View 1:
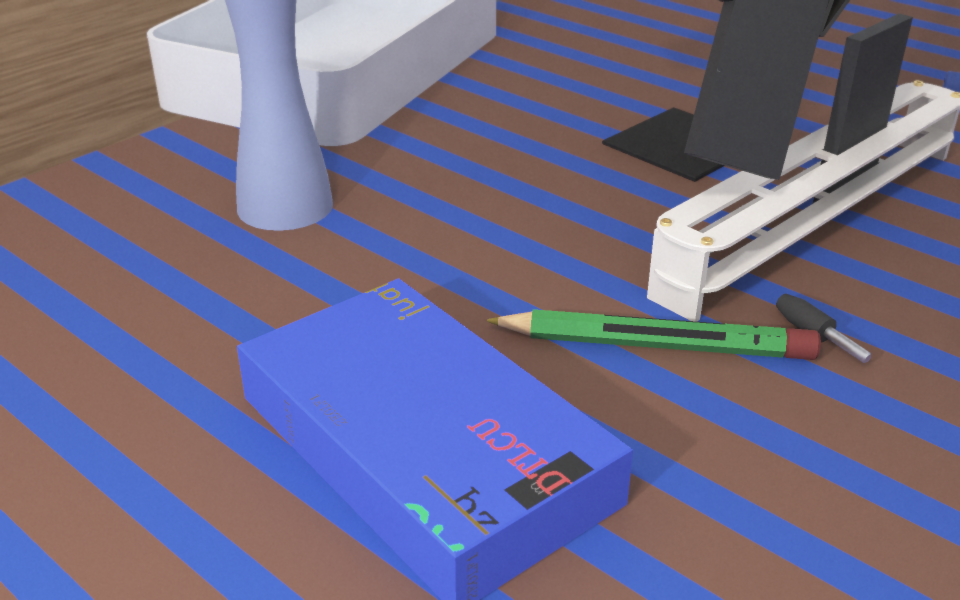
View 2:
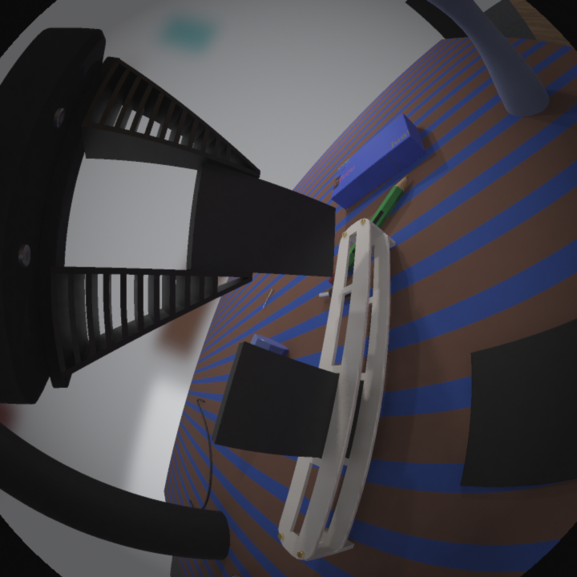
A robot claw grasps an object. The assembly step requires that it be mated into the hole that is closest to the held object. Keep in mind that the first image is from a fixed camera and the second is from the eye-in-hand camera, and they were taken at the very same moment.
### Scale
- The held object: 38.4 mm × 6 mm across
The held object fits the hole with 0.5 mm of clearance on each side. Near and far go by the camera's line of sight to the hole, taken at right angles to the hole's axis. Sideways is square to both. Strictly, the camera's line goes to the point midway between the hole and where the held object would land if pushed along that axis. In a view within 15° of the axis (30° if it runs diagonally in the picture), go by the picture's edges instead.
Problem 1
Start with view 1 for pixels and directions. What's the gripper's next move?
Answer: Tilt the object's back end 6° to the left and 31° nearer to the camera, pivoting on its leading end. Turn it 21° anticlockwise, as seen from its back end. Move the object 1 mm to the right and 1 mm nearer to the camera. Then push it straight in.
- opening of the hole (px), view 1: [728, 210]
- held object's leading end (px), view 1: [732, 166]
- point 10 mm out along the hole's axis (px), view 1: [732, 185]
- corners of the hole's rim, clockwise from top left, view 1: [686, 225], [752, 188], [768, 195], [702, 233]
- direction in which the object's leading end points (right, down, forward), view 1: [-0.24, 0.97, 0.10]
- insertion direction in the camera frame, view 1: [0.00, 0.83, 0.56]
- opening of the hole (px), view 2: [350, 257]
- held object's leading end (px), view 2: [330, 242]
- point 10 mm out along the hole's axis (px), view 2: [338, 248]
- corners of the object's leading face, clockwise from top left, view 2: [327, 209], [335, 207], [333, 277], [324, 276]
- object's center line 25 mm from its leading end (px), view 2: [298, 234]
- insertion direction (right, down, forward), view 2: [0.83, 0.43, 0.36]
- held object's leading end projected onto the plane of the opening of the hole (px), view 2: [352, 256]
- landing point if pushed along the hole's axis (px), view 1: [726, 209]
